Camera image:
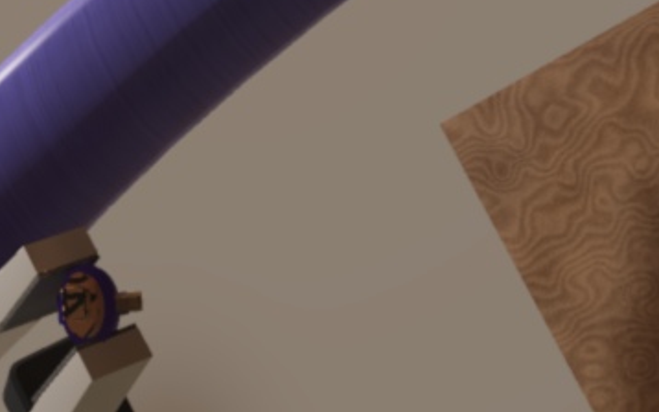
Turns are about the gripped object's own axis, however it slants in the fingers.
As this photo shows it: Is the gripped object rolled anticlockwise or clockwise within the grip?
Clockwise
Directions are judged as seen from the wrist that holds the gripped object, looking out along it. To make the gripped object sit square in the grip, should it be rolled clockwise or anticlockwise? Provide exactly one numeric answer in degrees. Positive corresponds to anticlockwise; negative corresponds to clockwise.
-24
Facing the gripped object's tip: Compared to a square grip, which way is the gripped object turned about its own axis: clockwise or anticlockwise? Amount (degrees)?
24° clockwise
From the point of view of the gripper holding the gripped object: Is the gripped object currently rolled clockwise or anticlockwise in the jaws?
Anticlockwise
